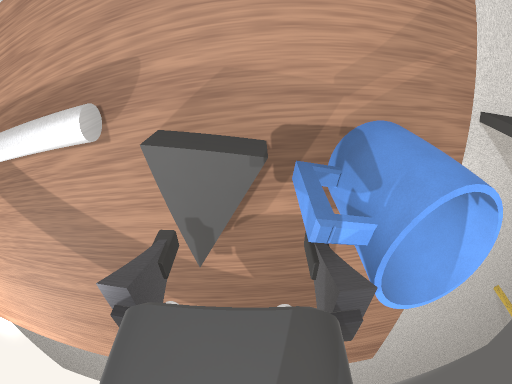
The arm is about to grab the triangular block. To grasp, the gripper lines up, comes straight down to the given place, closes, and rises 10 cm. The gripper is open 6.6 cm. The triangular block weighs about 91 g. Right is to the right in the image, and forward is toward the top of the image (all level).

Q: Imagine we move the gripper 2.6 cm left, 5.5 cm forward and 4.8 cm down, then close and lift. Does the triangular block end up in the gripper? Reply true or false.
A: false

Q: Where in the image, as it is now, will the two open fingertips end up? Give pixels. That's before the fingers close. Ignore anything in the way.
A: (148, 115) and (254, 108)

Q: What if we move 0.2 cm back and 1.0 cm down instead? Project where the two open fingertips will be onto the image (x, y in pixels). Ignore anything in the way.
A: (182, 229) and (301, 228)

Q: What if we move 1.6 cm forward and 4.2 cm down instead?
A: (191, 176) and (296, 174)

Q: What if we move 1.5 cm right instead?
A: (204, 239) and (331, 237)

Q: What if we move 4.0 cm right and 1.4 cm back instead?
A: (253, 258) and (368, 253)
